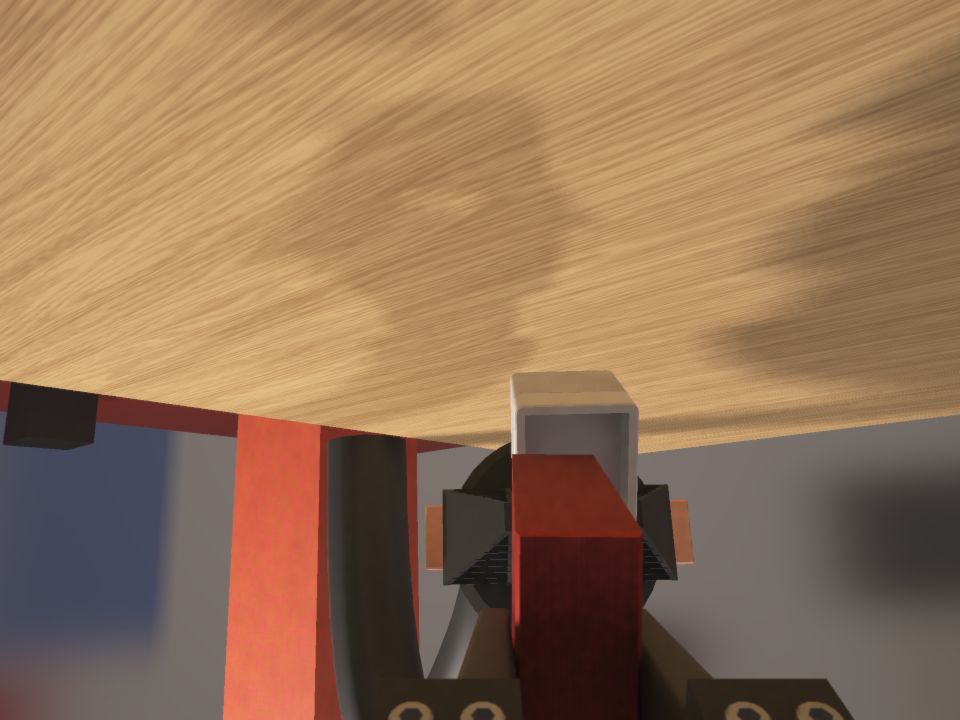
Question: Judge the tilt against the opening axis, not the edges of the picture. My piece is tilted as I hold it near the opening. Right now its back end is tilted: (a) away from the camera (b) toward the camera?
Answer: b
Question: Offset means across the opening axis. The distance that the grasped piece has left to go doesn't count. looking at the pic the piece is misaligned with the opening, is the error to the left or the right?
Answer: to the left
